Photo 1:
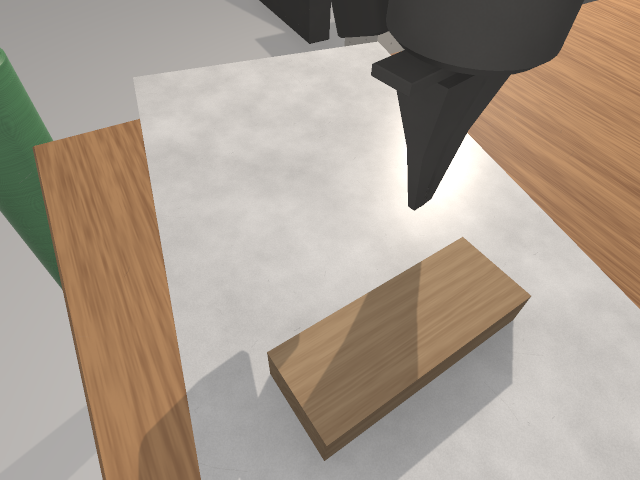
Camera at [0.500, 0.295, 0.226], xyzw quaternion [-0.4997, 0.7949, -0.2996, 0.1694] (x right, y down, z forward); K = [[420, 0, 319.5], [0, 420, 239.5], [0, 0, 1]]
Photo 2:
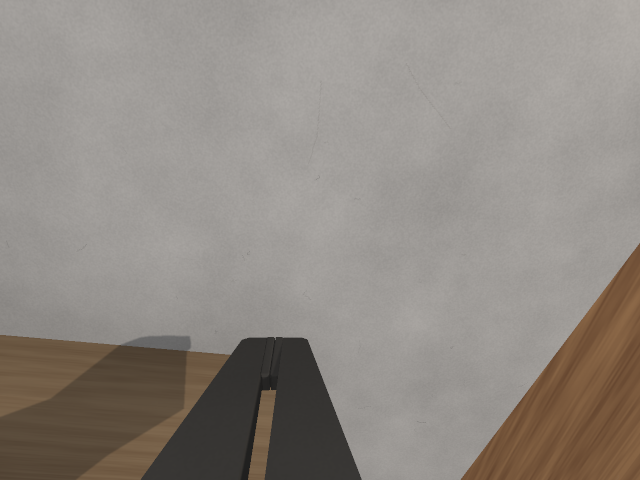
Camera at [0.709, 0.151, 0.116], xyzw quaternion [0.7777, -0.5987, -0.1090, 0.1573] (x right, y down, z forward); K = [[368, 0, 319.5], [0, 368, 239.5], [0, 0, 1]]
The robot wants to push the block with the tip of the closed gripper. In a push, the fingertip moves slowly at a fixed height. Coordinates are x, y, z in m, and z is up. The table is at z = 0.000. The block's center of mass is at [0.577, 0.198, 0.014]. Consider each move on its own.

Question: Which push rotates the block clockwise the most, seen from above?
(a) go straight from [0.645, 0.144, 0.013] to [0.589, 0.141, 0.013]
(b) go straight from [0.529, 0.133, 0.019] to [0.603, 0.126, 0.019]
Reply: (a)

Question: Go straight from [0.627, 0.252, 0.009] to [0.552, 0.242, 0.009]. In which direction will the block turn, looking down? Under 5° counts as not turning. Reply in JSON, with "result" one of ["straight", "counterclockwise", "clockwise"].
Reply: {"result": "counterclockwise"}

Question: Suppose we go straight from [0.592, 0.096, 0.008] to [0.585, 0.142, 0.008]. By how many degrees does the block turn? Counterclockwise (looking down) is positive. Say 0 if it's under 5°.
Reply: 0

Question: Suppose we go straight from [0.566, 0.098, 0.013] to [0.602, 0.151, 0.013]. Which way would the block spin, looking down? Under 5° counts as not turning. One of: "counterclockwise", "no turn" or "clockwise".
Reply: counterclockwise

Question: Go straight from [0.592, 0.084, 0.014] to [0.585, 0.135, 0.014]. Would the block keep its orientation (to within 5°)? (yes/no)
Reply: yes

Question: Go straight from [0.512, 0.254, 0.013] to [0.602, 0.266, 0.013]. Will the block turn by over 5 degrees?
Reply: Yes.

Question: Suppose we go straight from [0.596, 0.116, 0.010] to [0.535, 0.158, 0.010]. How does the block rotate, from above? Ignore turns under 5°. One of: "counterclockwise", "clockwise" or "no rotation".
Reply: clockwise
